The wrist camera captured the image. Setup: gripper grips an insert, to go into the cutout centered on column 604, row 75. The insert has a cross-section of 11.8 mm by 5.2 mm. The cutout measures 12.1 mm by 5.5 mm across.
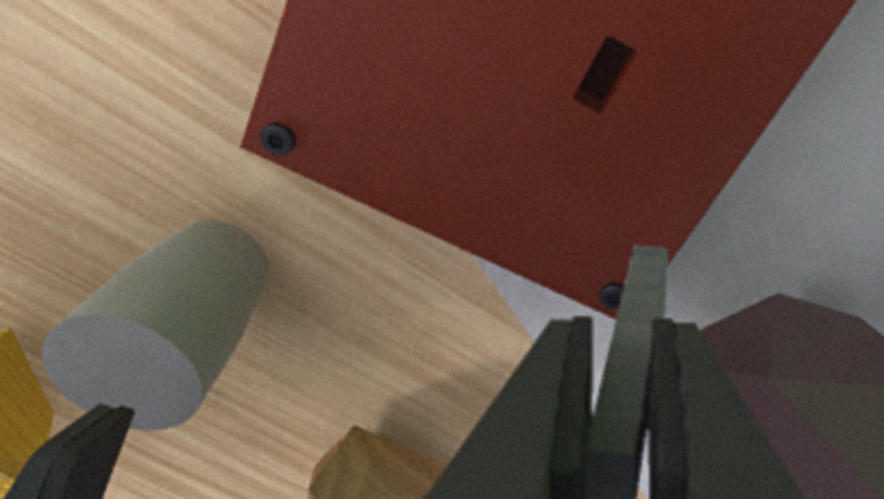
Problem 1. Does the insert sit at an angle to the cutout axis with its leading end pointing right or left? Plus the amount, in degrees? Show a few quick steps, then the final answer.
Leading end at x=649, y=281
30 mm back along its center line: x=623, y=417
If it were straight, that would be at x=646, y=428
The difference has a component of 24.1 px left
At about 8.58 px/mm, that's 24.1 / 8.58 = 2.8 mm
Its tail end leans asin(2.8 / 30) = 5° that way, so its leading end points right
So: Right, 5°
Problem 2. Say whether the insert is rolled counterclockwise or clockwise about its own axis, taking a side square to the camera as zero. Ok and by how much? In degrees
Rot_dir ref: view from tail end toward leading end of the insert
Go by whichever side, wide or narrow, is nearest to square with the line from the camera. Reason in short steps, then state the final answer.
Across its leading end, its midline runs from x=632, y=279 to x=666, y=282
Square to the camera, that would run from x=632, y=277 to x=666, y=284
So it's rolled about 7° counterclockwise
So: Counterclockwise, 7°
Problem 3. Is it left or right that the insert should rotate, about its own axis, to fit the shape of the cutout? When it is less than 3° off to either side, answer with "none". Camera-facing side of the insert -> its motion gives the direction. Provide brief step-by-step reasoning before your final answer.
Across its leading end, its midline runs from x=632, y=279 to x=666, y=282
Matched to the cutout, that would run from x=634, y=272 to x=664, y=289
So it's rolled about 28° left
So: Right
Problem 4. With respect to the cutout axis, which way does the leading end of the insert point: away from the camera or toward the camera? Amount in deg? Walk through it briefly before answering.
If it were straight, the insert would be seen about 35° from end-on
It's seen about 32° from end-on
Its tail end leans 35 - 32 = 3° toward the camera, so its leading end points away from the camera
So: Away, 3°
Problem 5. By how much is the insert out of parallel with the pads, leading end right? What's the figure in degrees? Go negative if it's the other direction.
+7
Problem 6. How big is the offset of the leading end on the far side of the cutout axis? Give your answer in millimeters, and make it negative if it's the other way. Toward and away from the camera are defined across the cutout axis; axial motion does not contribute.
+23.2
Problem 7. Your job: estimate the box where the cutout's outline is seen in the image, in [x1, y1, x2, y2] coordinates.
[571, 33, 638, 114]
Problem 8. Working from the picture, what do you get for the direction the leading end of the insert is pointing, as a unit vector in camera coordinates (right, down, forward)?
[0.11, -0.48, 0.87]
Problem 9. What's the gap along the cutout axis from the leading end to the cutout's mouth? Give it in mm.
22.0 mm
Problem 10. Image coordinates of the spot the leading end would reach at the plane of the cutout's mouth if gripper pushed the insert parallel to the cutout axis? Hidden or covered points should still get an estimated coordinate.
x=651, y=207
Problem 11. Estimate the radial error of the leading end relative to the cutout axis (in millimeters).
25.0 mm
